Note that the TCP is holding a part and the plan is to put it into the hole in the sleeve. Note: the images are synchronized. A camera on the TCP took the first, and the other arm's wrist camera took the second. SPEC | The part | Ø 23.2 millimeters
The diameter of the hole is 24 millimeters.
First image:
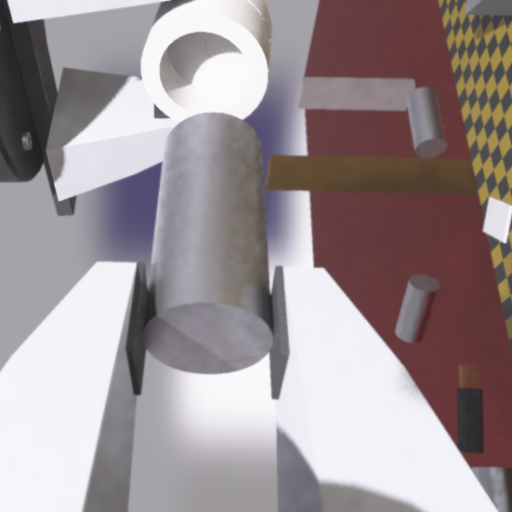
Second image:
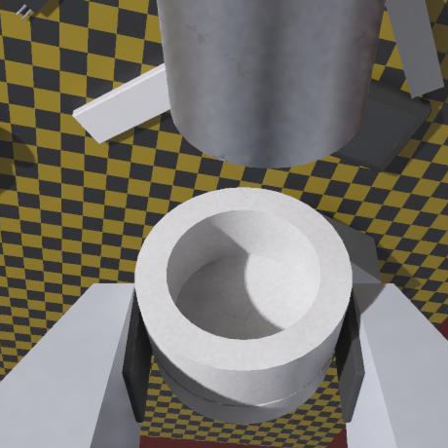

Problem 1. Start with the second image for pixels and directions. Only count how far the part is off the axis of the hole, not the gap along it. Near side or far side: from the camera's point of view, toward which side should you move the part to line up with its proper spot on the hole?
Near side
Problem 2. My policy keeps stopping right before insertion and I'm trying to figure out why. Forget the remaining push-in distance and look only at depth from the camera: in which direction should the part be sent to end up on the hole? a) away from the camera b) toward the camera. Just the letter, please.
b
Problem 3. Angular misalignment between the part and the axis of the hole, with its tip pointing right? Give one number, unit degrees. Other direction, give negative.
0
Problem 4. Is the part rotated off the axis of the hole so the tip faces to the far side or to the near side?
Near side
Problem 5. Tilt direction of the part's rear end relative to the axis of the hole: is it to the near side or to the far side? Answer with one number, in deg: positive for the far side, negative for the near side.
5
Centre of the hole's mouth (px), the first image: (203, 75)
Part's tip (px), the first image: (212, 154)
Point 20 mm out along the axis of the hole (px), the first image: (194, 120)
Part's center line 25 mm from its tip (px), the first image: (210, 229)
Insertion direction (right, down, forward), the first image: [0.12, -0.77, 0.63]
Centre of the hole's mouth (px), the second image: (243, 270)
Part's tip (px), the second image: (267, 101)
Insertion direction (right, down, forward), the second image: [0.00, 0.51, 0.86]
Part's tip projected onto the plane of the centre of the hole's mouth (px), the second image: (261, 241)
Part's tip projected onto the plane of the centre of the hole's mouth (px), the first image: (224, 86)
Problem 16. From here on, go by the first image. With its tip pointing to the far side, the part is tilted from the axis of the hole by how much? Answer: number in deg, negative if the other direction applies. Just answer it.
1
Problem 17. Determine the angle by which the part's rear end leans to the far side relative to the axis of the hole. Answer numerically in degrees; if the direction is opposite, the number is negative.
-1
